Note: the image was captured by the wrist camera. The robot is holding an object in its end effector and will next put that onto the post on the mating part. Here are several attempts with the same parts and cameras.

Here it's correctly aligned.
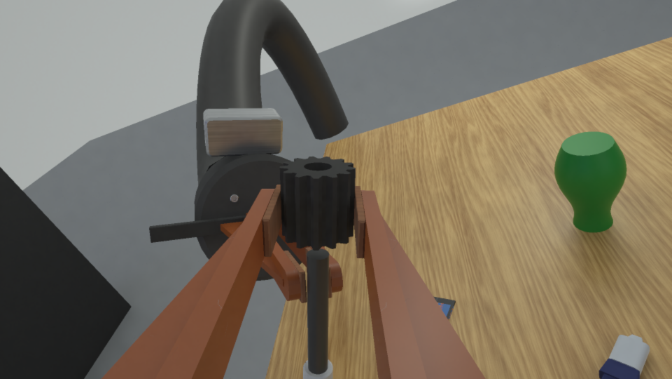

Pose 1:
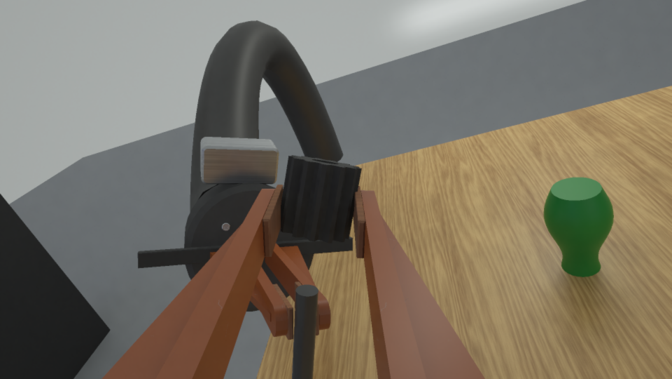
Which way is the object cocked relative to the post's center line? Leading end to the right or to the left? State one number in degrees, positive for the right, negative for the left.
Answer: -6.3
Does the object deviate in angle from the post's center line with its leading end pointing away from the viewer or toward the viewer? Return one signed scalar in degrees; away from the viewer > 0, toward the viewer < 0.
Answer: -8.2
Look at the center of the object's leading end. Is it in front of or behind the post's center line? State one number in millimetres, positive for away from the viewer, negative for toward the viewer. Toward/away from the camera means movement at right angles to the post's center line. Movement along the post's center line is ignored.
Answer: 1.0

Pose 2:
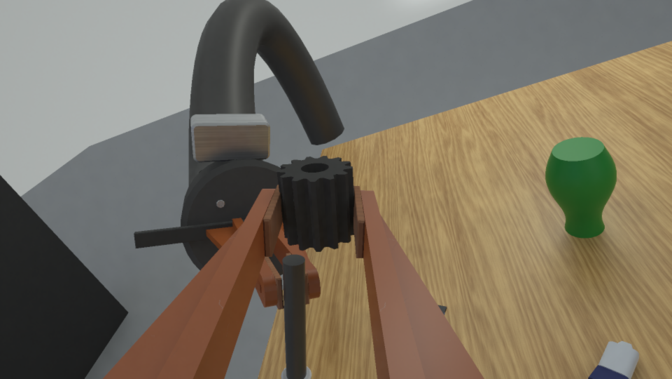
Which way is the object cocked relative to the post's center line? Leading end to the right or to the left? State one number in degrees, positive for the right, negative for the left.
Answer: 4.3
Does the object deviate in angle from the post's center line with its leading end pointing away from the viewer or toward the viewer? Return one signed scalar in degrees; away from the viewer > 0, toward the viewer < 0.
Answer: 2.8
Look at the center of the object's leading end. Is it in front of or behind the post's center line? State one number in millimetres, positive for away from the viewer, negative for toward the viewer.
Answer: 0.9

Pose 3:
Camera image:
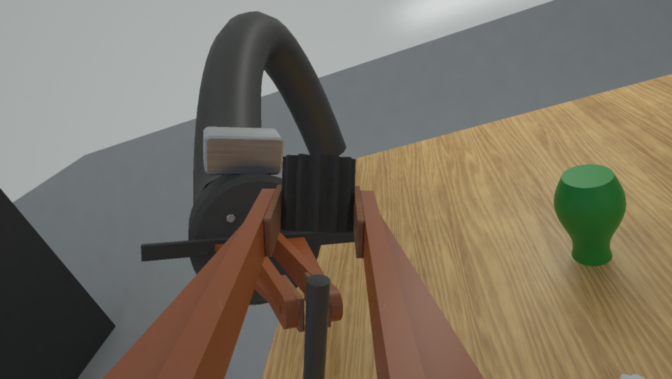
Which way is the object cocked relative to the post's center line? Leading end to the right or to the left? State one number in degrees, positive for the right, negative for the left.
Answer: 0.7
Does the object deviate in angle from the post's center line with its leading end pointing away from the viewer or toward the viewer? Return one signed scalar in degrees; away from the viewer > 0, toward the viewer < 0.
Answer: -19.2
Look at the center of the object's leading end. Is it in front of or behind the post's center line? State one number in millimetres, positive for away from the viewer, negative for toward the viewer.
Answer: 4.6

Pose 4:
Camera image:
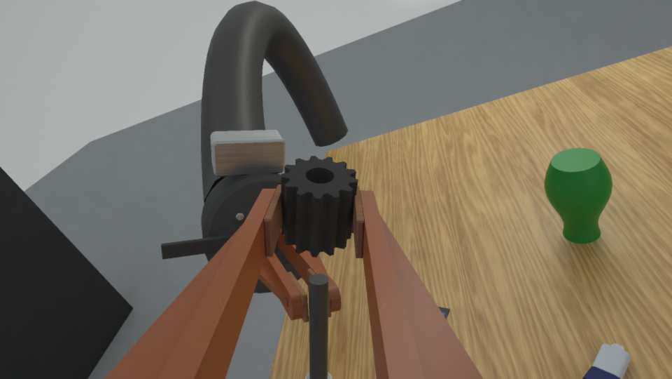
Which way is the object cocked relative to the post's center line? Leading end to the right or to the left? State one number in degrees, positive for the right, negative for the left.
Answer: -2.6
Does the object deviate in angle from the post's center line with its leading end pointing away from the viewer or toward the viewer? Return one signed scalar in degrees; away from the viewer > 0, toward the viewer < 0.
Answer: 15.1
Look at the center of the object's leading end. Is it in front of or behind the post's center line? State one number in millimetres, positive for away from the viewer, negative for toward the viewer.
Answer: -8.5

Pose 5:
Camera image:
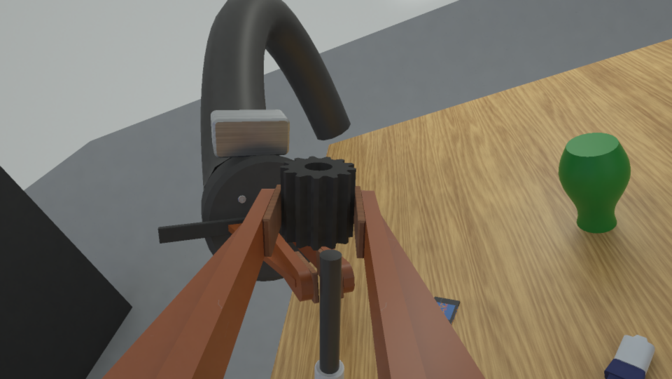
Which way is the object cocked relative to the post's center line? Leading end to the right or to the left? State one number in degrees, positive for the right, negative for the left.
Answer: -0.7
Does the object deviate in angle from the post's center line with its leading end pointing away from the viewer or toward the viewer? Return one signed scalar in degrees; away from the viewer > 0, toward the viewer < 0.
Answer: 0.0
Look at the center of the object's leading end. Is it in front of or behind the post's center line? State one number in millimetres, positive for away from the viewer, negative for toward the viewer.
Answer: -1.0

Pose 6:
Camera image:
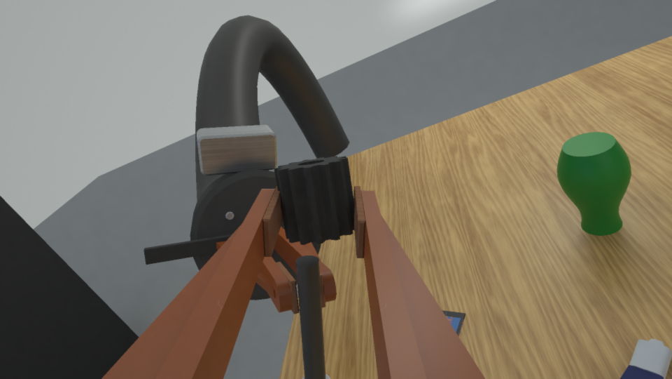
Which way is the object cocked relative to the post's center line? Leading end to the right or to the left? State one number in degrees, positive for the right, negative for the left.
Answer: 5.6
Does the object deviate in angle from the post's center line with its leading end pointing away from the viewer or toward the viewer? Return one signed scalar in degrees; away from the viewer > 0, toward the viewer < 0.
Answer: -6.8
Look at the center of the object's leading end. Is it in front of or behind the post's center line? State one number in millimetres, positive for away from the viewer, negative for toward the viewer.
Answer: 2.8
